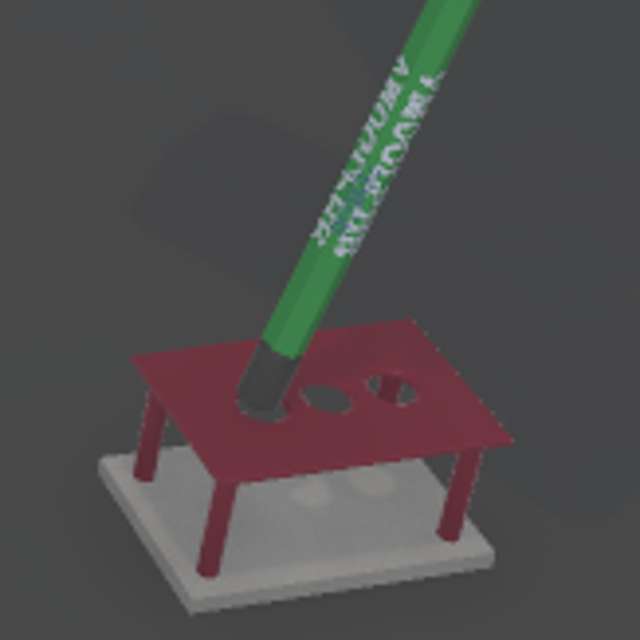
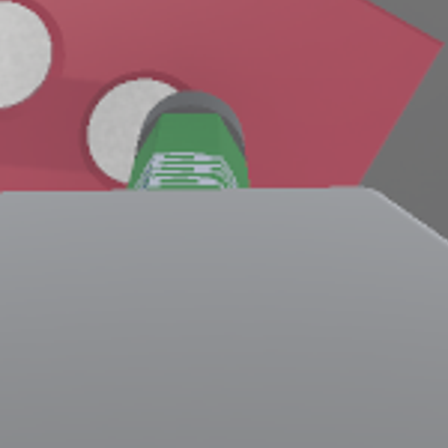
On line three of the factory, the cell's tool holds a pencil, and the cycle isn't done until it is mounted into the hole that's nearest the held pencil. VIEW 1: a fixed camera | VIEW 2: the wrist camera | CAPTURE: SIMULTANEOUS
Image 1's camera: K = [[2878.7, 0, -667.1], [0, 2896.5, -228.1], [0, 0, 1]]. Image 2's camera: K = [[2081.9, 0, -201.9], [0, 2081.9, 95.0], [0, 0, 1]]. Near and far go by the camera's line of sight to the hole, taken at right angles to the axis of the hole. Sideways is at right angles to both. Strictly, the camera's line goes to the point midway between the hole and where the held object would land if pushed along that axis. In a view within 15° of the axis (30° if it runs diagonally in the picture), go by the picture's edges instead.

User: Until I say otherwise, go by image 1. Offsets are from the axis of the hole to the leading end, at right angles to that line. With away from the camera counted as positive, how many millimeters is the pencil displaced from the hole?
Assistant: -3.4 mm

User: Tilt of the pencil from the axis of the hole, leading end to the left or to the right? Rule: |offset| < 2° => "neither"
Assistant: Left

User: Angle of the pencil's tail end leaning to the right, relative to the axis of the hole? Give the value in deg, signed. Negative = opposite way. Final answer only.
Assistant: +12

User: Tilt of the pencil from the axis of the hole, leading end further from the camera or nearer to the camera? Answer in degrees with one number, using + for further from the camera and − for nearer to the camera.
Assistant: -11

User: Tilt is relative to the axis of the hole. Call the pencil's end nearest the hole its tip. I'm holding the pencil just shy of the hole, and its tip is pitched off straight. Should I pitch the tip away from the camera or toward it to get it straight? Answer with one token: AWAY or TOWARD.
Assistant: AWAY
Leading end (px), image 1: (255, 400)
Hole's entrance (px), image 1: (262, 403)
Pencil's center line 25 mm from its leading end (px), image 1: (302, 306)
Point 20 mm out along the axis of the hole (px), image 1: (278, 331)
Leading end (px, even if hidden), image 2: (191, 140)
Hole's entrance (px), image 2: (143, 134)
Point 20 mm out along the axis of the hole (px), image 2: (199, 187)
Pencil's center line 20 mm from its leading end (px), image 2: (189, 169)
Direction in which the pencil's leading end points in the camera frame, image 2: [0.19, -0.10, 0.98]
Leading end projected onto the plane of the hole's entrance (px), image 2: (183, 133)
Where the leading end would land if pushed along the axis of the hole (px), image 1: (253, 411)

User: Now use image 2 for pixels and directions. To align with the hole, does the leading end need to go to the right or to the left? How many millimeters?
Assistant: Left, 3.8 mm

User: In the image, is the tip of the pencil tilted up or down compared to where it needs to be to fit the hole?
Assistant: down

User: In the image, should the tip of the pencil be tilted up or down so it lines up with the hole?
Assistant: up
